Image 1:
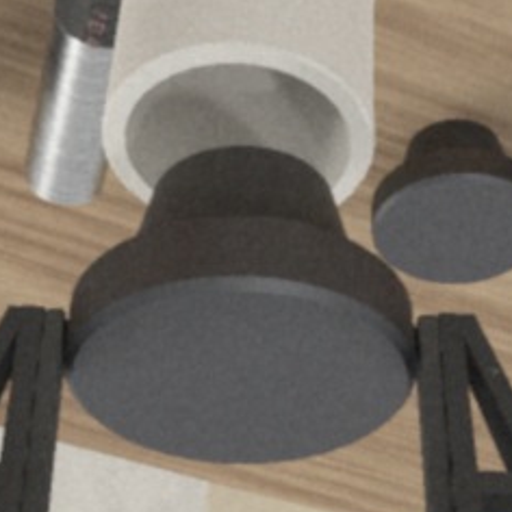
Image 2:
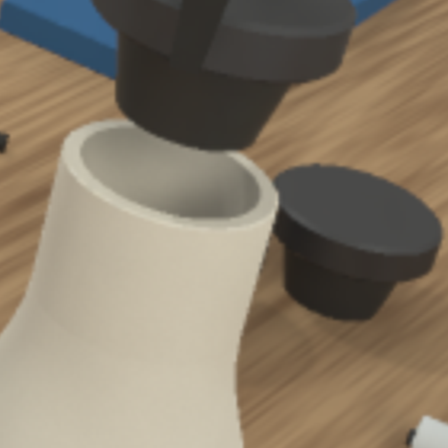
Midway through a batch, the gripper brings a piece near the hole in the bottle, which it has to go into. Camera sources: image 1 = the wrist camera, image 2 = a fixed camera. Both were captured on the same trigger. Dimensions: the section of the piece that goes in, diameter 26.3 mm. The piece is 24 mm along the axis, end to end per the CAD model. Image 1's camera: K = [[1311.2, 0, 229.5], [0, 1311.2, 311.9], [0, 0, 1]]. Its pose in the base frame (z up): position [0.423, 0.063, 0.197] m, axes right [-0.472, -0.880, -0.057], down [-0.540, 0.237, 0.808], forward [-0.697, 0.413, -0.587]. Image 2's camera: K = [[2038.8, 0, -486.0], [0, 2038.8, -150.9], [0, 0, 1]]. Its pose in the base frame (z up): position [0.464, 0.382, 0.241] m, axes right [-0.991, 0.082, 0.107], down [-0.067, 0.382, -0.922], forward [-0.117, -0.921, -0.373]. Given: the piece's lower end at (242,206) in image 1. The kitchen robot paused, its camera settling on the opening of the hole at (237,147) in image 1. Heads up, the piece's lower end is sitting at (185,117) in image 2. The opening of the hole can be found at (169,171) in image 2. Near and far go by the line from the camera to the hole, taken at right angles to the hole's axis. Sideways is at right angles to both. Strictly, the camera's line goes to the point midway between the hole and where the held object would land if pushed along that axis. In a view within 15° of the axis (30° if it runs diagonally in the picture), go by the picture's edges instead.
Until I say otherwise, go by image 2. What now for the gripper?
Tilt the piece's rear end 2.2 deg towards the camera, pivoting on its leading end. Move the piece 1.1 mm towards the camera. Then push it straight in.
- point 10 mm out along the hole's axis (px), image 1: (232,211)
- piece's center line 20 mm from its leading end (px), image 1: (240,353)
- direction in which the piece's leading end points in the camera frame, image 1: [0.02, -0.83, 0.56]
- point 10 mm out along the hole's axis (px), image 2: (184,114)
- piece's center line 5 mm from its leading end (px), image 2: (194,88)
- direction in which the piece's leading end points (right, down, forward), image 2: [-0.15, 0.92, 0.35]
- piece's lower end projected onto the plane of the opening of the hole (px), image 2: (171,168)
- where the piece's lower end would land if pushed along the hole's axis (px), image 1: (246,148)
